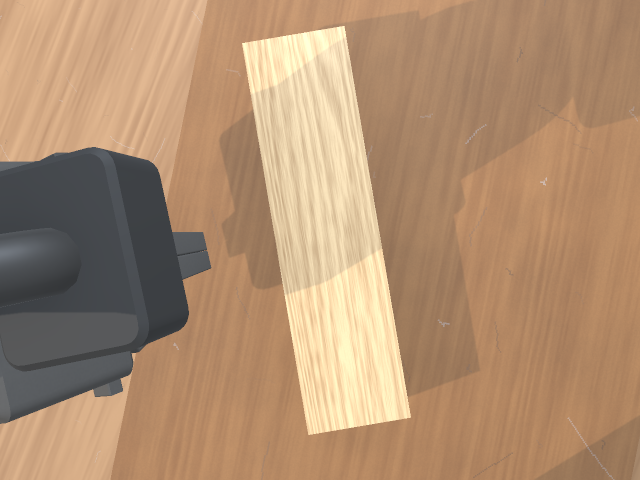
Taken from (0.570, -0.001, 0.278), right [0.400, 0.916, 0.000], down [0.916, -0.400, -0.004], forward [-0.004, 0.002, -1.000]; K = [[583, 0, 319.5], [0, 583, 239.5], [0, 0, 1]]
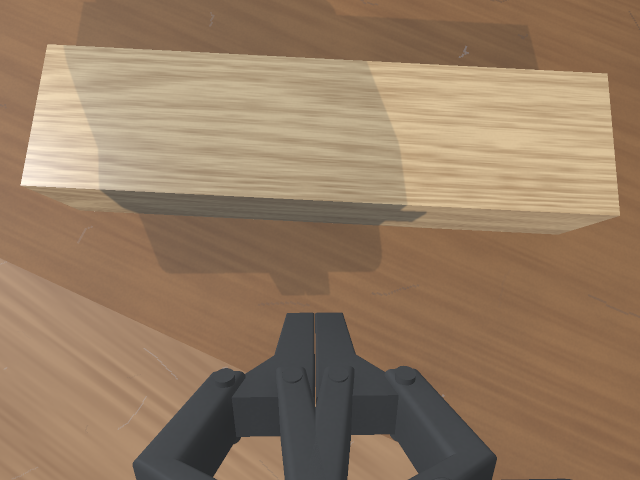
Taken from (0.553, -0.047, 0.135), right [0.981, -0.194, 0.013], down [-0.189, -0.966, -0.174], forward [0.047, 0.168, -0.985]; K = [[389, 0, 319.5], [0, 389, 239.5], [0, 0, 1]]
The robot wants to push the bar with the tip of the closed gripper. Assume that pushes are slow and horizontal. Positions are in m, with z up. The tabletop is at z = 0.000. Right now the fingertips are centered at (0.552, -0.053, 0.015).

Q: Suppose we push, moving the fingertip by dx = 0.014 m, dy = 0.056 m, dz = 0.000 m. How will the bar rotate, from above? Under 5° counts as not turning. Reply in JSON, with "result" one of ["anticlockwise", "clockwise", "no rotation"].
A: {"result": "no rotation"}
